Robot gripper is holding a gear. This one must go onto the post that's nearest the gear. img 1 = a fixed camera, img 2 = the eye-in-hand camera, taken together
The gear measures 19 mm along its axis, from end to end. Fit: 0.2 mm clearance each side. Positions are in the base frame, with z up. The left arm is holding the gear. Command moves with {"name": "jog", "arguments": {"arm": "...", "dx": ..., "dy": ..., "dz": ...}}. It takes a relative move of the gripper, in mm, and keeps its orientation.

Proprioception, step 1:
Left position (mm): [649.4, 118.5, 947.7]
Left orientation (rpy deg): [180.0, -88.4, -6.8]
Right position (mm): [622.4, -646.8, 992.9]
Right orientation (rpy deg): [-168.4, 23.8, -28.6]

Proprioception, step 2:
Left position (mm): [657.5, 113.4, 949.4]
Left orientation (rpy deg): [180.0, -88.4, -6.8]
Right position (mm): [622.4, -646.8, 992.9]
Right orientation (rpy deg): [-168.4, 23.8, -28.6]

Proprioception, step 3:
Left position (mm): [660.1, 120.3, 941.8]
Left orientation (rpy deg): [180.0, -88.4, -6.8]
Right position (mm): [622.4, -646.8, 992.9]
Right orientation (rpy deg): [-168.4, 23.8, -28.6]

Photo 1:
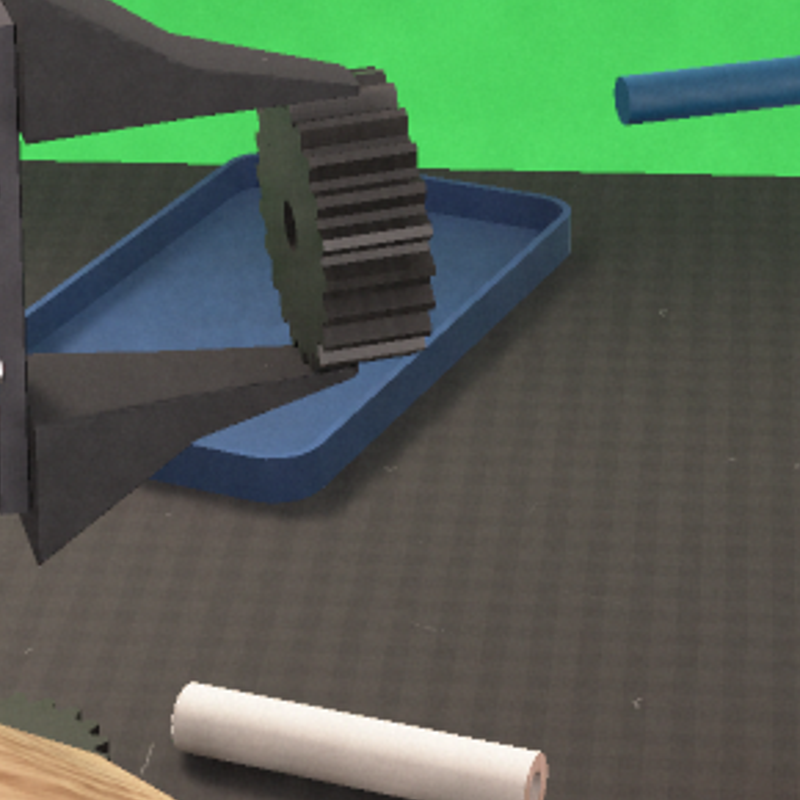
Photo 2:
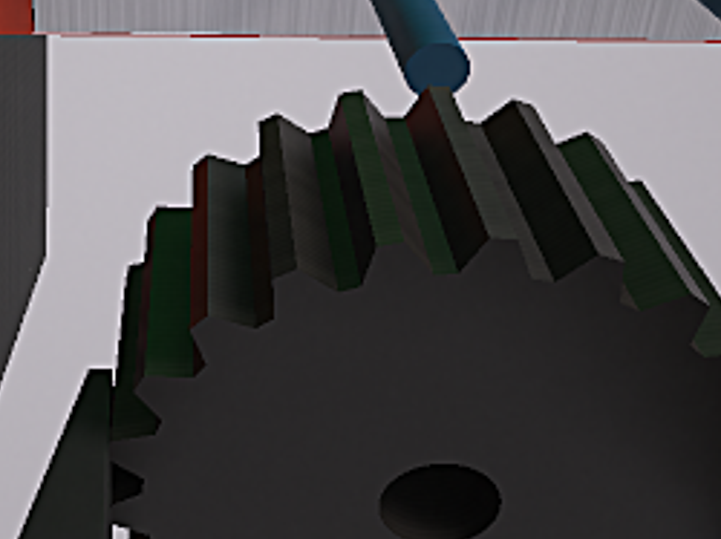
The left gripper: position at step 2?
[657.5, 113.4, 949.4]
